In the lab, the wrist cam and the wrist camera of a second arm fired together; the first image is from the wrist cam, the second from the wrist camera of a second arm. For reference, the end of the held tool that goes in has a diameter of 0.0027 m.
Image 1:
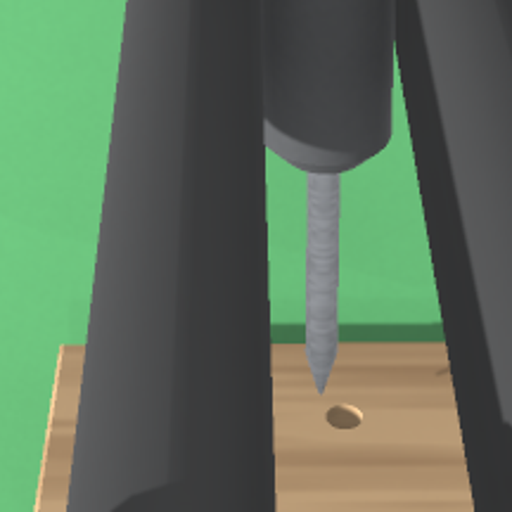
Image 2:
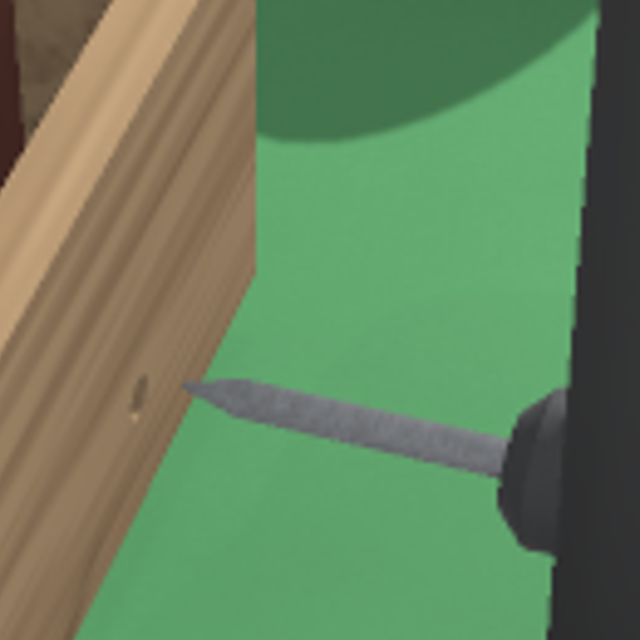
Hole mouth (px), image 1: [344, 416]
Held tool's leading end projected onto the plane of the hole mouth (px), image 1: [320, 417]
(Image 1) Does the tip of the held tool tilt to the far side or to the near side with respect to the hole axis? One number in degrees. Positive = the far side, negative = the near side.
0
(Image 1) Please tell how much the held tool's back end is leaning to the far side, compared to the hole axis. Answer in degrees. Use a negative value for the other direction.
0
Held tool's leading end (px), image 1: [320, 392]
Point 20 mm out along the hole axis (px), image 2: [425, 462]
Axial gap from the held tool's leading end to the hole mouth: 2 mm
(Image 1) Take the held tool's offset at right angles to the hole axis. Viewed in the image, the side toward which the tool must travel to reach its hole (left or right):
Right
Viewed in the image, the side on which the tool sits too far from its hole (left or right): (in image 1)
Left
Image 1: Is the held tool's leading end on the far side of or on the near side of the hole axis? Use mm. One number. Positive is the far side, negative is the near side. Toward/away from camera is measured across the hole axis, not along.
0
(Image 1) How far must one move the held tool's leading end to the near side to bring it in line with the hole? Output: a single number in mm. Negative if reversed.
0
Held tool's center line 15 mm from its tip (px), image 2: [396, 434]
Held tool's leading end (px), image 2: [183, 385]
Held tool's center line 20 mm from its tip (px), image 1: [323, 182]
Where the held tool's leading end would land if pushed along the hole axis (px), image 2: [149, 377]
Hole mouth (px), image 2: [139, 397]
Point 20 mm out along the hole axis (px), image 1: [344, 207]
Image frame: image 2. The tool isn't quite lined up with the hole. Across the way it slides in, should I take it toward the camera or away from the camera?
toward
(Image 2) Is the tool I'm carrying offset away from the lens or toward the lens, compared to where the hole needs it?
It's offset away from the lens.
